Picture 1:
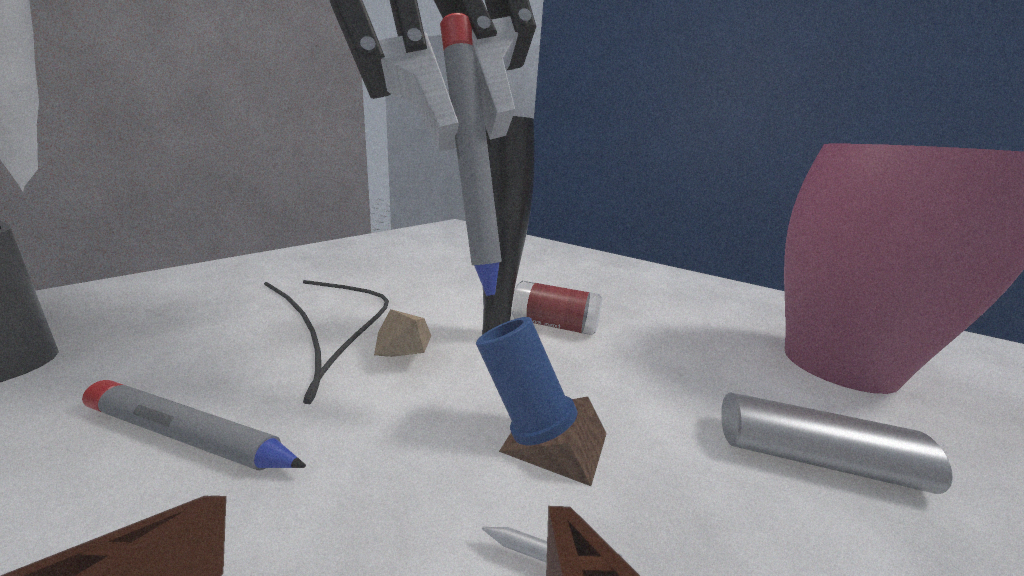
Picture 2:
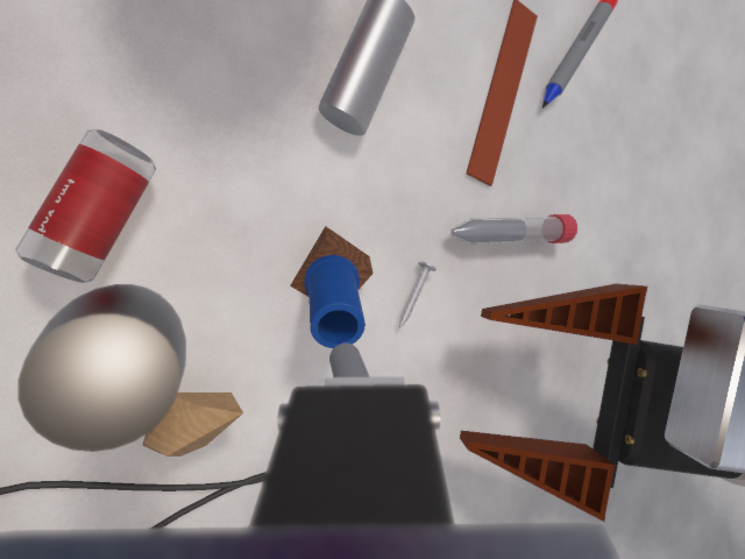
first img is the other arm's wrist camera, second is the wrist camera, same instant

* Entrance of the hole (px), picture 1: [503, 329]
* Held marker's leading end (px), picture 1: [491, 304]
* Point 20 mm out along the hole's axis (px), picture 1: [481, 282]
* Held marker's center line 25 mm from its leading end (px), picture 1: [483, 238]
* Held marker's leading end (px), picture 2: [340, 342]
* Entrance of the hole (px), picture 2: [338, 327]
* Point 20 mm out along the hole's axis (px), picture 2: [342, 358]
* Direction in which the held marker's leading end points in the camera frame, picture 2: [-0.18, -0.21, 0.96]
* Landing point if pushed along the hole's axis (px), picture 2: [338, 327]
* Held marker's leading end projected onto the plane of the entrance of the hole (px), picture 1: [503, 329]
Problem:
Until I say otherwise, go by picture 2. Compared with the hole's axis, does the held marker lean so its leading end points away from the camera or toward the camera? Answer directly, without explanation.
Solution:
Away
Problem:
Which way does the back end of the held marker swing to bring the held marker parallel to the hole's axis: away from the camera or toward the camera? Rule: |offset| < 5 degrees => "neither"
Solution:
Away
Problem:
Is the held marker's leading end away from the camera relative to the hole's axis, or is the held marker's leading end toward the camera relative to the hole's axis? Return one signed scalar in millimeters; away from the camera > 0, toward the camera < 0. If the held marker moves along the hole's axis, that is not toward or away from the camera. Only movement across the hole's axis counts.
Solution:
0
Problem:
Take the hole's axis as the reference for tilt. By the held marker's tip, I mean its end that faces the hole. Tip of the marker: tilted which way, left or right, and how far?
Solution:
3.7° to the left
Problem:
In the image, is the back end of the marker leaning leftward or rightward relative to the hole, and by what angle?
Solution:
Rightward, 3.7°
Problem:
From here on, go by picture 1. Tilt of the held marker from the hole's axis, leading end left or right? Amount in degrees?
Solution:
Left, 16.9 degrees
